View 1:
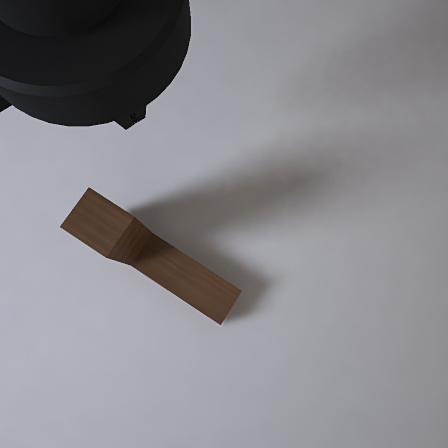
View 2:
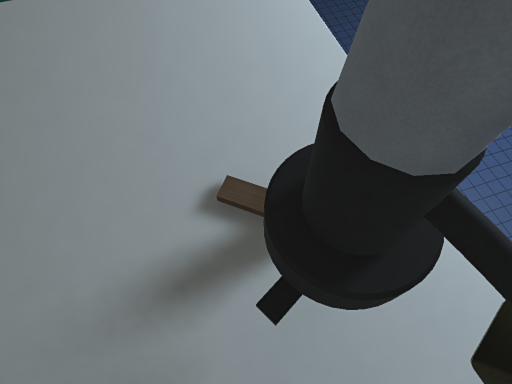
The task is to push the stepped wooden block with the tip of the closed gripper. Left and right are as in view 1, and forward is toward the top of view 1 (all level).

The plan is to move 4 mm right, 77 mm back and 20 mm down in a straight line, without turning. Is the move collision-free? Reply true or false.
false
